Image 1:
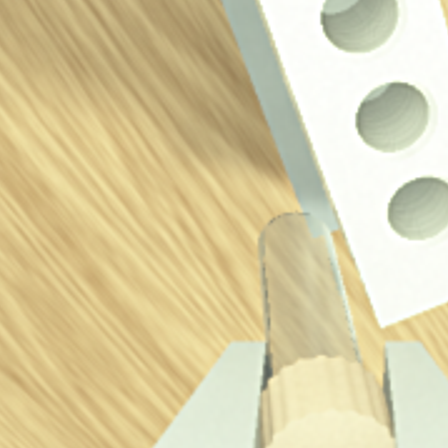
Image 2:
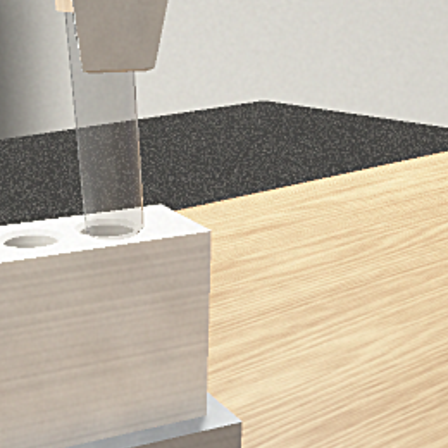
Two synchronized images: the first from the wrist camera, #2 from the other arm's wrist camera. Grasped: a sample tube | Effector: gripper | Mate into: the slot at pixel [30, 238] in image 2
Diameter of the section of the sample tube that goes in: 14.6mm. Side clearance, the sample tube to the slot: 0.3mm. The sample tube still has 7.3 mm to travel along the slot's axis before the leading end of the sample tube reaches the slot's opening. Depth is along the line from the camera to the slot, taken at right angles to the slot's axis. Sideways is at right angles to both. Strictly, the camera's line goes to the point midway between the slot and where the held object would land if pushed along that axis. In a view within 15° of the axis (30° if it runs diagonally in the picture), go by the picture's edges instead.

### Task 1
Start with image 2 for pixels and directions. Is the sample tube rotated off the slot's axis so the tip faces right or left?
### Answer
Right
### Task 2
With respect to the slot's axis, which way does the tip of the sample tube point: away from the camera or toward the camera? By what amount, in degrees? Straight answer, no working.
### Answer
Away, 5°
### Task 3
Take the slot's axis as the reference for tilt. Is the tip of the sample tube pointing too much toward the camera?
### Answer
No
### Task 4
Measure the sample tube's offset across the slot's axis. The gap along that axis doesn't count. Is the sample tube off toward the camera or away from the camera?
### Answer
toward the camera
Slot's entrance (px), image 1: [394, 120]
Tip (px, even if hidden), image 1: [294, 243]
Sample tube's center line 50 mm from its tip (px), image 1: [319, 395]
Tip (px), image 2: [115, 230]
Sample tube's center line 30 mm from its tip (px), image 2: [105, 109]
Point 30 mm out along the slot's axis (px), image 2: [23, 126]
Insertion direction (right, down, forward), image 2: [0.03, 0.91, 0.40]
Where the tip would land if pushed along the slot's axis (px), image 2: [115, 258]
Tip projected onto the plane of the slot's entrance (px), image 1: [288, 225]
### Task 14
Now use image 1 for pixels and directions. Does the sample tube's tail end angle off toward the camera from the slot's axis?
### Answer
Yes
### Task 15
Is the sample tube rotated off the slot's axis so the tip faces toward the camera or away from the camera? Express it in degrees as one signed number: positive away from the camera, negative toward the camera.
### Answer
5
